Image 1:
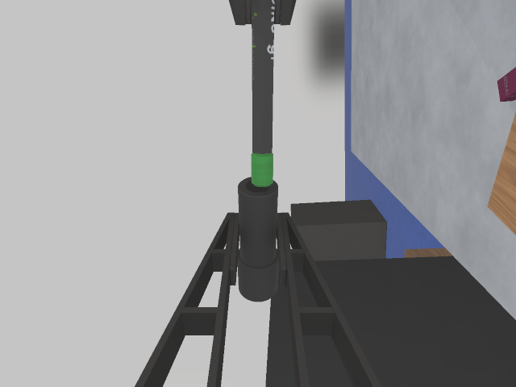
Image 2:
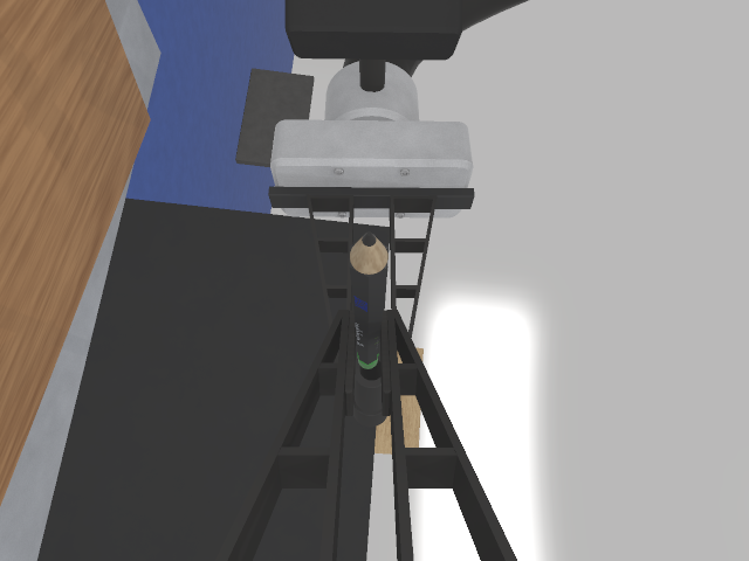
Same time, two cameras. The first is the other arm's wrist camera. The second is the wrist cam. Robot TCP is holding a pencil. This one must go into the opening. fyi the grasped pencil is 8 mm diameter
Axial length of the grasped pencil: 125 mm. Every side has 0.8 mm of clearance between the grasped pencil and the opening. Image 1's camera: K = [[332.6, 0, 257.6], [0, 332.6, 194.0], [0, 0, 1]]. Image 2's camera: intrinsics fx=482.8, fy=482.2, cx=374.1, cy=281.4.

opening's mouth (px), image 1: (258, 185)
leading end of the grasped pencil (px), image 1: (262, 184)
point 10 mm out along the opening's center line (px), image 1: (258, 162)
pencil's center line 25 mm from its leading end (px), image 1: (262, 116)
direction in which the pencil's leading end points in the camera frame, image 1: [0.00, 0.94, 0.35]
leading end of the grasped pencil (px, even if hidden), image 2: (367, 359)
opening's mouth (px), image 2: (371, 369)
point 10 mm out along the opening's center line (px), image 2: (371, 360)
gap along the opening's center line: 2.5 mm
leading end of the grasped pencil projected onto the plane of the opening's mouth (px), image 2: (367, 361)
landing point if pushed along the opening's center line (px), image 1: (262, 190)

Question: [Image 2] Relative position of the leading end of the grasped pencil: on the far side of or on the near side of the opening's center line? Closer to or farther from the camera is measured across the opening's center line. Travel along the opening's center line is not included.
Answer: far side

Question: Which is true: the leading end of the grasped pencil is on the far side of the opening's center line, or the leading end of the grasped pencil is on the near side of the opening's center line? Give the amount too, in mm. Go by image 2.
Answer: 3.2 mm to the far side

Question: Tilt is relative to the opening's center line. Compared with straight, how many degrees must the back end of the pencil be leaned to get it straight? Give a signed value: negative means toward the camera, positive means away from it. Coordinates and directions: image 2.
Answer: +12°

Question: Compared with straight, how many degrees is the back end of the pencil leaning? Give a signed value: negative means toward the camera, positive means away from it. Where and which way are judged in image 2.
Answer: -12°

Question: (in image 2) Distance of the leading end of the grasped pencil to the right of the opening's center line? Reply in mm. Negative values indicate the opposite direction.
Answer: -1.6

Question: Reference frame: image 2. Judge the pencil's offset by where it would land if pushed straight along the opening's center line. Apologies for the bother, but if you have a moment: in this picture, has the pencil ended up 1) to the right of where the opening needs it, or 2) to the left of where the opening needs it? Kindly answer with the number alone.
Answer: 2
